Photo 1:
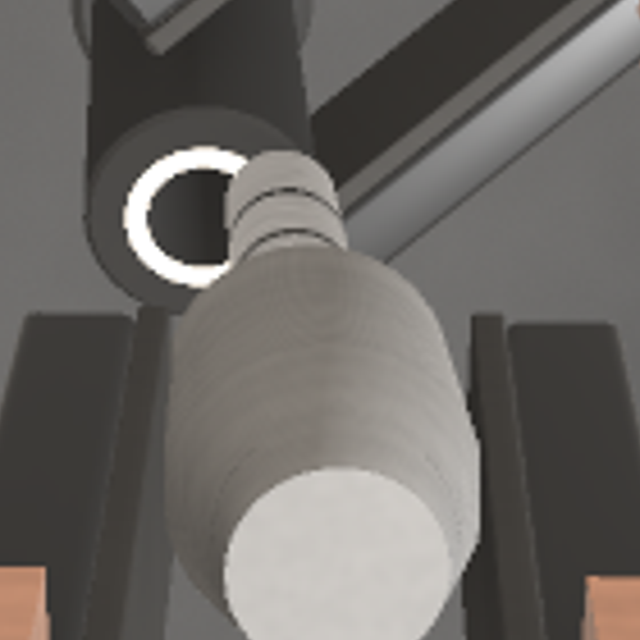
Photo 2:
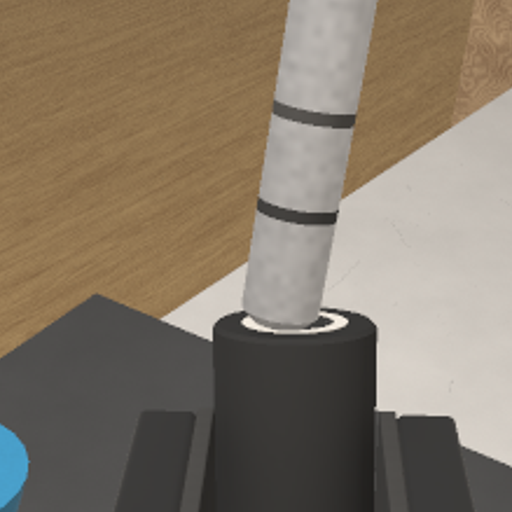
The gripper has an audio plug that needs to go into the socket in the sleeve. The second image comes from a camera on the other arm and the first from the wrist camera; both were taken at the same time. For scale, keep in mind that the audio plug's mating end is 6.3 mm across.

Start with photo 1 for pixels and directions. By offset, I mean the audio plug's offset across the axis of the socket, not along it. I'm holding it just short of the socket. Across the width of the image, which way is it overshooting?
To the right.

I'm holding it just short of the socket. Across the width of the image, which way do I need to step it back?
To the left.

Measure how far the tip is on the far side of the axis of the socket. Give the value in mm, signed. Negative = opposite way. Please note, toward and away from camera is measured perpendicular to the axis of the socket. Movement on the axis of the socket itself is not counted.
-1

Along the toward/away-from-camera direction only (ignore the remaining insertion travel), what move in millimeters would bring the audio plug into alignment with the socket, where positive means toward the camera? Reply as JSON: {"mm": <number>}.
{"mm": -1}

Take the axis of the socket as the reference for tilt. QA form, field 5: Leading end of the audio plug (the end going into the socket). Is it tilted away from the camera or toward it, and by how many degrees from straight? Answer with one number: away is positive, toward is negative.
12°
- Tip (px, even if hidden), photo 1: (280, 198)
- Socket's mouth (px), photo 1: (203, 217)
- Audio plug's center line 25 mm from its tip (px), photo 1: (302, 343)
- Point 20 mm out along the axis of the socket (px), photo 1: (212, 402)
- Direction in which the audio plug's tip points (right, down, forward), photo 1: [-0.06, -0.28, 0.96]
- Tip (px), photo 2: (278, 321)
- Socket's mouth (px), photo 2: (294, 321)
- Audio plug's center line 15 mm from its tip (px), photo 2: (309, 138)
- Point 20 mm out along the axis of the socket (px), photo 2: (294, 78)
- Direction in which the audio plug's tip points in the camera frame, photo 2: [-0.16, 0.91, 0.37]
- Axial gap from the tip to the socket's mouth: 1 mm
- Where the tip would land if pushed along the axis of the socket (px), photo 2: (278, 333)
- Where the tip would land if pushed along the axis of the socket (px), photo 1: (279, 190)
